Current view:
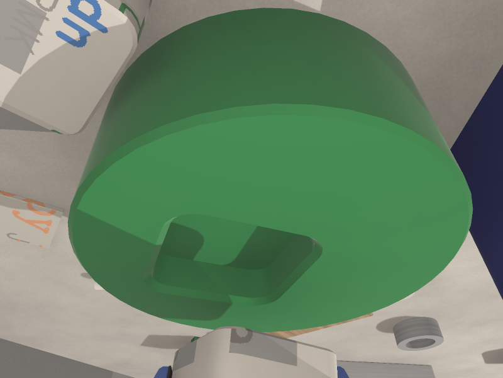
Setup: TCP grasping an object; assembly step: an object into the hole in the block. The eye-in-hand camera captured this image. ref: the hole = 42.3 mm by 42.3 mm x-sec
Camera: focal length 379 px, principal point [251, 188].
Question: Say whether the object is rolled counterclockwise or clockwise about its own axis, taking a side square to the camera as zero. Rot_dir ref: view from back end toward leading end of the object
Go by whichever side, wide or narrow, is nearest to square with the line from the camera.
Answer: clockwise

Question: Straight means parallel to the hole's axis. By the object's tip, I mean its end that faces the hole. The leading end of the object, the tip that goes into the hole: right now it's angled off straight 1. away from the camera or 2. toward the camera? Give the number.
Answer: 2

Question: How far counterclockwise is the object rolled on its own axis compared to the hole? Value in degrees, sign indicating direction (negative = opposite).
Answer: -9

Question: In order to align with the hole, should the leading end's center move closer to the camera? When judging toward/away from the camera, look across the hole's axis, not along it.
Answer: yes

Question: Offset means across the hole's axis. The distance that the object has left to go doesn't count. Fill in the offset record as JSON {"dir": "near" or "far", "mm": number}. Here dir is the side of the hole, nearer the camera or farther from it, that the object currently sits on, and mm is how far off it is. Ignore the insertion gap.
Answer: {"dir": "far", "mm": 20.5}

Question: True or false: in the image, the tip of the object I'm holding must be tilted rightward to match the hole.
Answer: False

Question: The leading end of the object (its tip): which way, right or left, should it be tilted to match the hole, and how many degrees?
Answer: Left, 5°

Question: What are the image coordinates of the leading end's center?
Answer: [252, 352]

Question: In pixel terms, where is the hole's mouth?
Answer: [229, 268]

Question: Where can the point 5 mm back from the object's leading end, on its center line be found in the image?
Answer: [251, 369]

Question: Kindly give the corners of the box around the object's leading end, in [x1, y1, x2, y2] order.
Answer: [173, 323, 340, 372]

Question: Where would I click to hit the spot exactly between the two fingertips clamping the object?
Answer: [251, 370]

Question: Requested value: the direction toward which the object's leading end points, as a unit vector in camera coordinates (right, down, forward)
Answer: [0.06, -0.79, 0.61]

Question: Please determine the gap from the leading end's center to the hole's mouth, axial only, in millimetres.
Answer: 18.1

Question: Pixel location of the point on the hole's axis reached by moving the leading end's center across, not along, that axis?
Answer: [228, 327]

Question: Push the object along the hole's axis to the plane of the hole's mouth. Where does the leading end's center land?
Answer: [251, 297]

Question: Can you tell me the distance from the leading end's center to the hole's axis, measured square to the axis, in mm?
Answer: 21.7
